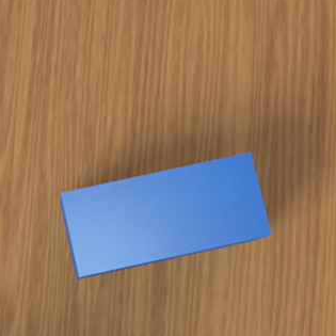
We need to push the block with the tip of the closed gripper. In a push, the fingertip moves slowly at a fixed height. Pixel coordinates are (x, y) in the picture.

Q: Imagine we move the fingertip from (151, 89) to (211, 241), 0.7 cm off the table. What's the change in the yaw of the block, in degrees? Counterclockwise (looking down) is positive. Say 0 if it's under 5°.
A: -52
